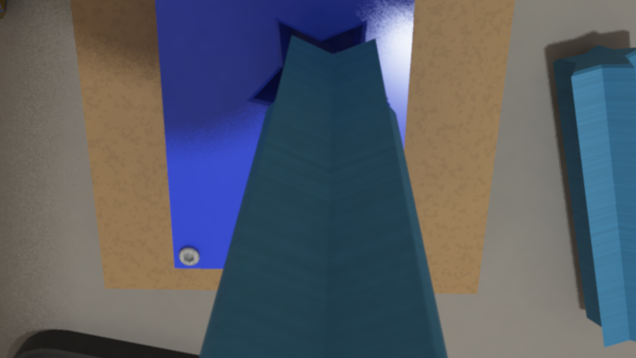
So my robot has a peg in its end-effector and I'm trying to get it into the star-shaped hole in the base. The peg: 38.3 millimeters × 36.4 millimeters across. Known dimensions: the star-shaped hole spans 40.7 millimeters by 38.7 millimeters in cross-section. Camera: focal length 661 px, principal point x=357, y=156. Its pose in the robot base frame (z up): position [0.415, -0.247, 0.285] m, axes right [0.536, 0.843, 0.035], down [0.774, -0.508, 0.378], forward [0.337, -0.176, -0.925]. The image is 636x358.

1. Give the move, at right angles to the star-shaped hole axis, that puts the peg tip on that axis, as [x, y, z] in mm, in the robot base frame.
[-2.7, -2.8, 0.0]
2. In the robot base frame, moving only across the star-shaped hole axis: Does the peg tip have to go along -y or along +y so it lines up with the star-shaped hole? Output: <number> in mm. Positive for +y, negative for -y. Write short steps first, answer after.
Move right ≈ -3.9 mm, along [0.58, 0.82, 0.00]
Move farther from the camera ≈ -0.6 mm, along [0.82, -0.58, 0.00]
y: -3.9 × 0.82 + -0.6 × -0.58 = -2.8 mm
Answer: -2.8
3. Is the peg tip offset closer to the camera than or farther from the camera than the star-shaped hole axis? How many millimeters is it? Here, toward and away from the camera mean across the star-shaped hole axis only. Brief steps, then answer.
Leading end at x=332, y=89, star-shaped hole at x=319, y=80
Gap along the axis ≈ 7.7 mm
Pushed straight in, it lands at x=332, y=82
Its miss has a component of 1.8 px farther from the camera
Scale that way ≈ 3.18 px/mm
Offset = 1.8 / 3.18 = 0.6 mm
Answer: 0.6 mm farther
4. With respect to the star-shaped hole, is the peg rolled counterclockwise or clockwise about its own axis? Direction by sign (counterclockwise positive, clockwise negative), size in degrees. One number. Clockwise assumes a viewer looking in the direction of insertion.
0
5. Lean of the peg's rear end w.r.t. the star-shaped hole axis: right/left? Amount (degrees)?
0°
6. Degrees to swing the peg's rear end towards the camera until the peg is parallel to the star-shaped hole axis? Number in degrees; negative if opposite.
3
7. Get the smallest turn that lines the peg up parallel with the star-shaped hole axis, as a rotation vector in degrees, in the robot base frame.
[-2, -2, 0]
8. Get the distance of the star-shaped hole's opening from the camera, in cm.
20.3 cm
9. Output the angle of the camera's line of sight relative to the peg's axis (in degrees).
19
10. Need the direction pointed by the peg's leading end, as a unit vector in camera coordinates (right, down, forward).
[-0.02, -0.43, 0.90]
